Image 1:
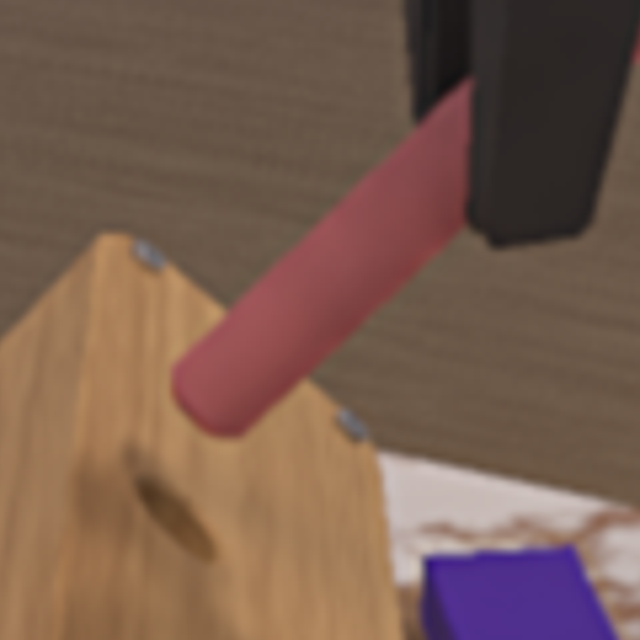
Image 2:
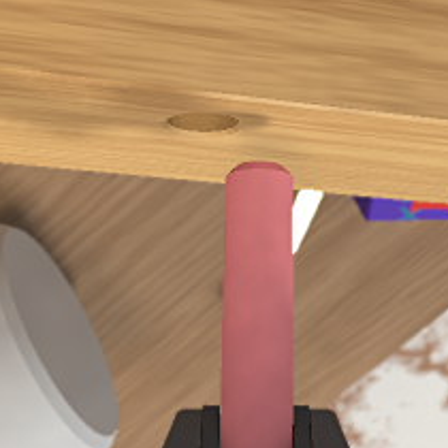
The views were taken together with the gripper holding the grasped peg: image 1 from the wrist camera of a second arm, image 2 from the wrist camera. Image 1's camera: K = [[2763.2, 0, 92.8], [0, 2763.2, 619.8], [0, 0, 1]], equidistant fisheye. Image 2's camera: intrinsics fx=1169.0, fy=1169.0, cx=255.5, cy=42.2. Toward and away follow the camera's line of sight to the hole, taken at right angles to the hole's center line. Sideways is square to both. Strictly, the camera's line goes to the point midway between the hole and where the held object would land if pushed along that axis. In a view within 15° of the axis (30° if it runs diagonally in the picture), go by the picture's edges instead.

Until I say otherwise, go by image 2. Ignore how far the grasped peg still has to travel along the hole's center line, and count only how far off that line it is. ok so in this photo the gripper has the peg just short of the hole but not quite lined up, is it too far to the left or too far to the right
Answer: too far to the right
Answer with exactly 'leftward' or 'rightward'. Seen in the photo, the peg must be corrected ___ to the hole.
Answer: leftward
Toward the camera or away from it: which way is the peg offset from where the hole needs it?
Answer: Toward
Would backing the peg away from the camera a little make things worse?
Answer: No
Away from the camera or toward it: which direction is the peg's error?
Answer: Toward the camera.
